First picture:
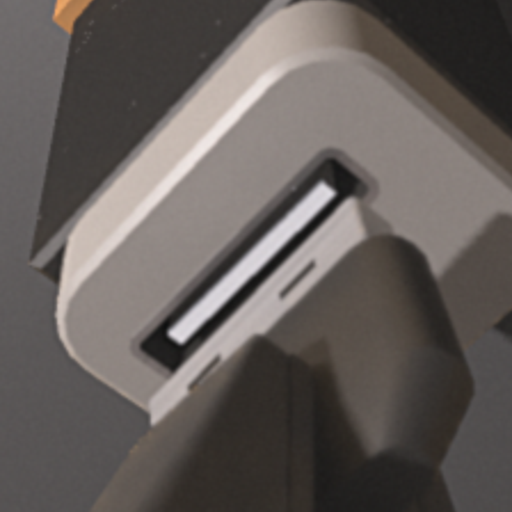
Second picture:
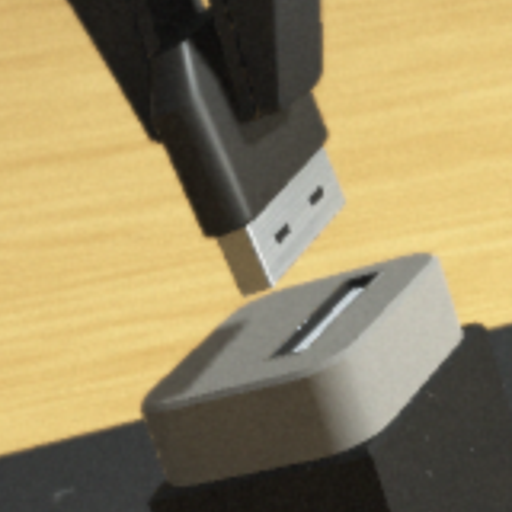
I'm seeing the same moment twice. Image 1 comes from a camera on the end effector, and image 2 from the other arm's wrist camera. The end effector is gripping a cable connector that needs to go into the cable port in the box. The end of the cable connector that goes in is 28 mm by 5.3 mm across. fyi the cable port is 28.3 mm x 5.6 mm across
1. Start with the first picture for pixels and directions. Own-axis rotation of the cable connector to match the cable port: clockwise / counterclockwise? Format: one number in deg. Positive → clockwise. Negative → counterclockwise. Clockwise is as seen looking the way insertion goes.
0

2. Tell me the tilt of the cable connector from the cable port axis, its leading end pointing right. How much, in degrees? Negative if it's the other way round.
-4

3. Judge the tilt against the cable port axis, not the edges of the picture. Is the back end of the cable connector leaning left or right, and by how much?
Right, 4°

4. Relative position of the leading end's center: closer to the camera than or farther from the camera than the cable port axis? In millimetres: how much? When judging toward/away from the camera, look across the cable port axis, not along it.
closer, 1 mm

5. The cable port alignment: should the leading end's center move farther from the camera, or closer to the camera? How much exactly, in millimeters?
farther, 1 mm
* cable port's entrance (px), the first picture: (250, 270)
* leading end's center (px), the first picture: (266, 317)
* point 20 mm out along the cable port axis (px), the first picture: (255, 390)
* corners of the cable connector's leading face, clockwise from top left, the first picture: (352, 192), (395, 226), (189, 429), (146, 402)
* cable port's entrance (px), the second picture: (325, 314)
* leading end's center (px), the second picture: (295, 249)
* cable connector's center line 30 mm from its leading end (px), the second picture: (206, 39)
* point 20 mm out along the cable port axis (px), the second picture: (278, 176)
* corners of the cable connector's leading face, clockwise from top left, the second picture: (316, 213), (348, 201), (273, 288), (240, 299)
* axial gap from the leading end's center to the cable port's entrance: 10 mm
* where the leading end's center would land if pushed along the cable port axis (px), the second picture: (319, 319)
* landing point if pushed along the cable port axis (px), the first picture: (263, 259)

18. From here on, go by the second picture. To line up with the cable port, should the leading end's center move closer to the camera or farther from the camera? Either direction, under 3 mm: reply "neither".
neither

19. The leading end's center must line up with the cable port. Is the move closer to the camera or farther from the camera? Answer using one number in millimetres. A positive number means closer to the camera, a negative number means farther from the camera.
-2

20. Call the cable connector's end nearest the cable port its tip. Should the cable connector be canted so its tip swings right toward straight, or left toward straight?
Left

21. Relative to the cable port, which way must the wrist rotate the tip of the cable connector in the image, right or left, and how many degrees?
Left, 4 degrees

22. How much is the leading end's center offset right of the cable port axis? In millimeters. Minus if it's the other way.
-1

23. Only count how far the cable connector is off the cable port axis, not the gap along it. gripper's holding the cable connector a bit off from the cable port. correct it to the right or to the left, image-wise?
to the right
